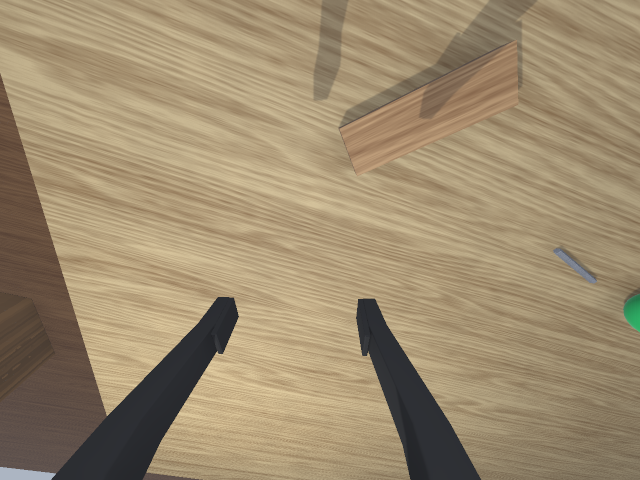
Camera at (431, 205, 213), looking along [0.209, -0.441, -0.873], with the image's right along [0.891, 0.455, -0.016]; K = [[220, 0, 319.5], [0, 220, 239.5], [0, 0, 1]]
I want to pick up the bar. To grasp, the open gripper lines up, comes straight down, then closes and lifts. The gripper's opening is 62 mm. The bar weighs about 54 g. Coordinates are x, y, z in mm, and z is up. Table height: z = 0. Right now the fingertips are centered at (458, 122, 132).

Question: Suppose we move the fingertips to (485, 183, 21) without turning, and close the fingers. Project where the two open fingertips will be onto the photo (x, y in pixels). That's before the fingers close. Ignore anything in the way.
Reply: (332, 176) and (404, 176)

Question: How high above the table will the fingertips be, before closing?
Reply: 21 mm

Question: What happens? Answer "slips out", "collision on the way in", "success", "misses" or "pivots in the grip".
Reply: misses

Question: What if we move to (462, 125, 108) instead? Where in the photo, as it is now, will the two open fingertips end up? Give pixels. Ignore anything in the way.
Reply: (258, 277) and (360, 278)

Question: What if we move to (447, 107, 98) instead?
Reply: (231, 278) and (324, 279)

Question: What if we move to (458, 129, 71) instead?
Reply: (267, 239) and (350, 240)
